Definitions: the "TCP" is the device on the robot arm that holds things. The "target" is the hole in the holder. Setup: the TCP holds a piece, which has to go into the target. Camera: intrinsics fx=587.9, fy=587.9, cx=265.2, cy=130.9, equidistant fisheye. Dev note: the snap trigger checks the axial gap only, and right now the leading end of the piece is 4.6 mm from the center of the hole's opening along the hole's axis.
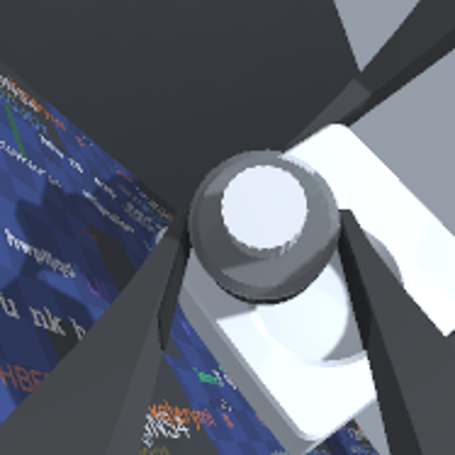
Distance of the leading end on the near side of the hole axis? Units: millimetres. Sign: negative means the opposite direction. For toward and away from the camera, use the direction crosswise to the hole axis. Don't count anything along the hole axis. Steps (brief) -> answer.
Leading end at [264, 245], hole at [326, 290]
Gap along the axis ≈ 4.6 mm
Pushed straight in, it lands at [264, 253]
Its miss has a component of 28.9 px to the far side
Scale that way ≈ 3.79 px/mm
Offset = 28.9 / 3.79 = 7.6 mm
Answer: -7.6

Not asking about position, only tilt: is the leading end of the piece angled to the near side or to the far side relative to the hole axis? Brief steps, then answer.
If it were straight, the piece would be seen about 24° from end-on
It's seen about 9° from end-on
Its rear end leans 24 - 9 = 15° to the near side, so its leading end points to the far side
Answer: far side

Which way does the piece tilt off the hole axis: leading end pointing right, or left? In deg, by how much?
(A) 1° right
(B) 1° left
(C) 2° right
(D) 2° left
D

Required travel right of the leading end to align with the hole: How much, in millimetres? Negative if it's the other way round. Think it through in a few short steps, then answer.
Leading end at [264, 245], hole at [326, 290]
Gap along the axis ≈ 4.6 mm
Pushed straight in, it lands at [264, 253]
Its miss has a component of 66.3 px left
Scale that way ≈ 4.11 px/mm
Offset = 66.3 / 4.11 = 16.1 mm
Answer: 16.1
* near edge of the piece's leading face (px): [256, 297]
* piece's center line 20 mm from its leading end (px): [264, 231]
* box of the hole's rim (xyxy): [255, 226, 396, 358]
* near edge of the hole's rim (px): [319, 358]
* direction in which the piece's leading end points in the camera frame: [0.00, 0.34, 0.94]
